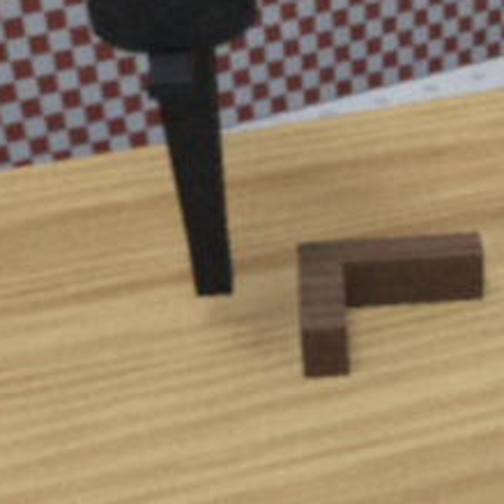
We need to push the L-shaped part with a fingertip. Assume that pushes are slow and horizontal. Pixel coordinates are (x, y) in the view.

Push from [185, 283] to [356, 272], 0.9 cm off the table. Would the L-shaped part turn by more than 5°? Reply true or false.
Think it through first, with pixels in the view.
In the view, it goes mostly right.
The center of mass is at [366, 288]. Projected to the push's height, it's at [366, 293].
The push's line passes above the center of mass.
Pushing right, above the center of mass, turns it clockwise.
Answer: true
